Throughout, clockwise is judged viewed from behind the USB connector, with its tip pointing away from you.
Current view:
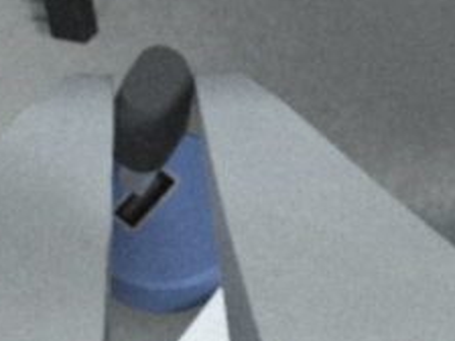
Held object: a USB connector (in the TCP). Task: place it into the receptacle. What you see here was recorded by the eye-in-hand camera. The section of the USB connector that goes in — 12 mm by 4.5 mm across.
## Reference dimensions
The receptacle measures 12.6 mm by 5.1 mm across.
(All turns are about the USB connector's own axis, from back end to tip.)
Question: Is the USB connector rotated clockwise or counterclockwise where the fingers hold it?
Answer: clockwise
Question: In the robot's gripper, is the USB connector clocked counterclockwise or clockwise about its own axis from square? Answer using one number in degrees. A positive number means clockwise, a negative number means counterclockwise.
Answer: 31.4
